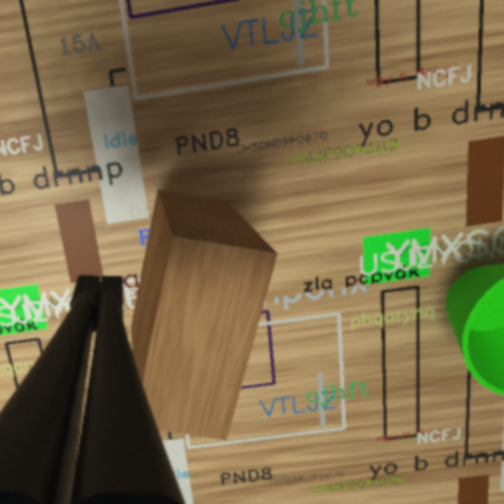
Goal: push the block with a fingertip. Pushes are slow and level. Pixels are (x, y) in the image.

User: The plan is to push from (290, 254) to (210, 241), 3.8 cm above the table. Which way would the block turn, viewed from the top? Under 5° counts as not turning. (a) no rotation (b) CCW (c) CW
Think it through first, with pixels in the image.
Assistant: In the image, it goes mostly left.
The center of mass is at (187, 296).
The push's line passes above the center of mass.
Pushing left, above the center of mass, turns it counterclockwise.
Answer: b
